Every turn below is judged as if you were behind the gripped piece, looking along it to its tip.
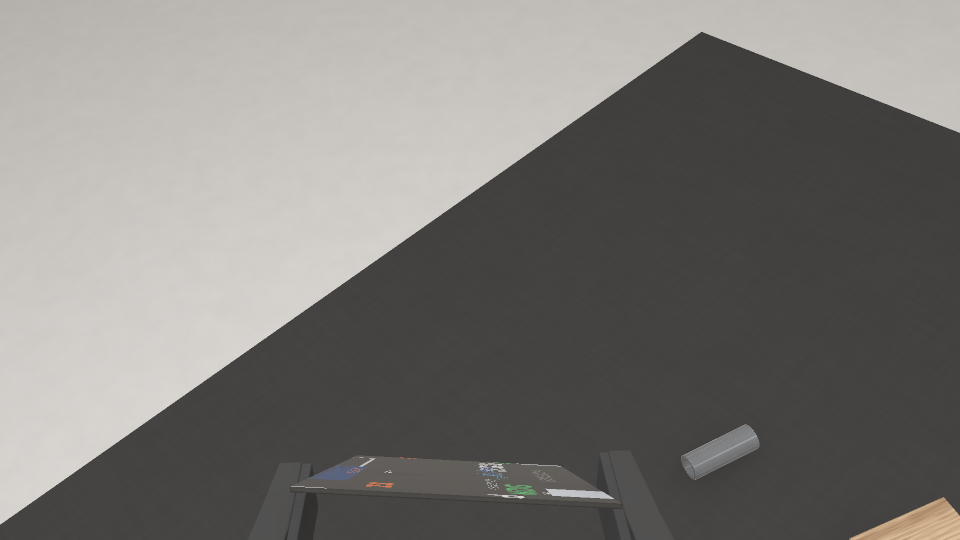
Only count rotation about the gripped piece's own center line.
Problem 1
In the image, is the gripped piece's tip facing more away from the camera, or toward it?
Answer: Away
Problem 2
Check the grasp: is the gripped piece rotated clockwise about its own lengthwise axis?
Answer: Yes
